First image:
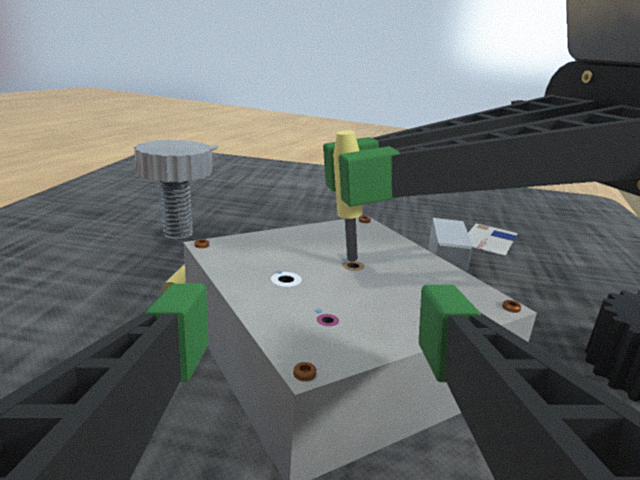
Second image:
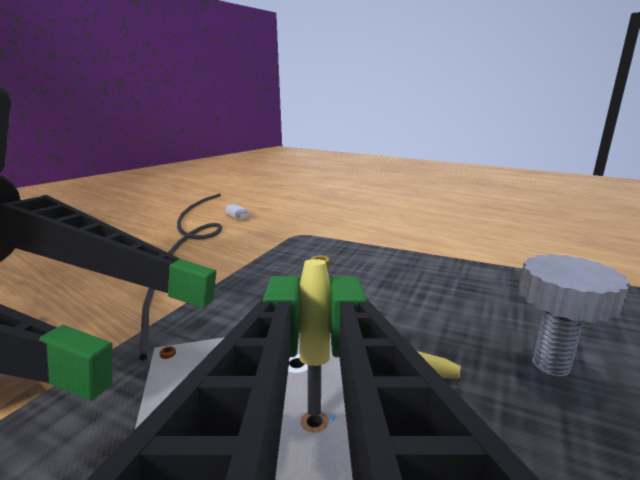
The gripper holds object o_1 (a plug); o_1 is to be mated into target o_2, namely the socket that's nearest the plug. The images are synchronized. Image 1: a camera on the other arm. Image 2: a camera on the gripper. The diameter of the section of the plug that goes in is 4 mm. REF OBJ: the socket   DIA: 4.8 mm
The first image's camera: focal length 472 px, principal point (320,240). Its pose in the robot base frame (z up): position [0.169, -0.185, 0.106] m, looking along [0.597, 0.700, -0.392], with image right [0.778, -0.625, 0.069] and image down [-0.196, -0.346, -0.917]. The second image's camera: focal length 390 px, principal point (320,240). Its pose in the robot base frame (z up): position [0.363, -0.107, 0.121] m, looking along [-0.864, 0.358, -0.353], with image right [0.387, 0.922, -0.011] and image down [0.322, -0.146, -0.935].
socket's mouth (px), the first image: (353,265)
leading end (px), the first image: (352,259)
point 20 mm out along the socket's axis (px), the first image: (358,214)
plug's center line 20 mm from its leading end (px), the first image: (349,208)
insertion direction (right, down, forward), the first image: [-0.07, 0.92, 0.39]
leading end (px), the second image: (314,413)
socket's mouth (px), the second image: (314,421)
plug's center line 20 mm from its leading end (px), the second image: (314,351)
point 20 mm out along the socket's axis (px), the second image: (313,365)
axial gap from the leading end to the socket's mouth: 2.4 mm
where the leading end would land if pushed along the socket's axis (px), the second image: (314,419)
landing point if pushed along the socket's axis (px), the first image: (351,265)
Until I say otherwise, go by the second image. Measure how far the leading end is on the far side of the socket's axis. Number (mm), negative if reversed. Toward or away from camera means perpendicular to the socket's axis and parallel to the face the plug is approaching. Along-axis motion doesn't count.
0.6
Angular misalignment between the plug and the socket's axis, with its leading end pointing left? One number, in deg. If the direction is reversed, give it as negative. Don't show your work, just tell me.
1
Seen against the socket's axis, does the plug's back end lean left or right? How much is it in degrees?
right, 1 deg
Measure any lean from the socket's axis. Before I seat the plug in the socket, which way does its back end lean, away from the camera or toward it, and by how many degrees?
Away from the camera, by 8 degrees.
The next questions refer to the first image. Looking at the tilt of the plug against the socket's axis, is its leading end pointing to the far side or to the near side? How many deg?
far side, 2 deg
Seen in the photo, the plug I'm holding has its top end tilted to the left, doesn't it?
Yes
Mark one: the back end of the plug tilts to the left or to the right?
left
